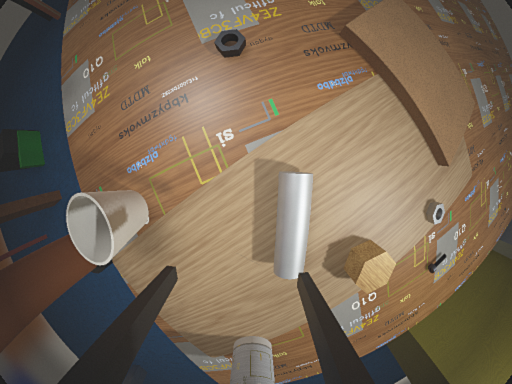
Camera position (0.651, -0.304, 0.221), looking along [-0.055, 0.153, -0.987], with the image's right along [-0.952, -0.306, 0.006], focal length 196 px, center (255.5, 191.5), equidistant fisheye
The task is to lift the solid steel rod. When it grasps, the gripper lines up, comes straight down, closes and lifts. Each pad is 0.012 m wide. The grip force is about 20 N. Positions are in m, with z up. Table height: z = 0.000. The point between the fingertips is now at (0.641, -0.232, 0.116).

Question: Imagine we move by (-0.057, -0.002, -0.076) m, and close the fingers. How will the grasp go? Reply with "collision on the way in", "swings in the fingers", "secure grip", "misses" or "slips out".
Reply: misses
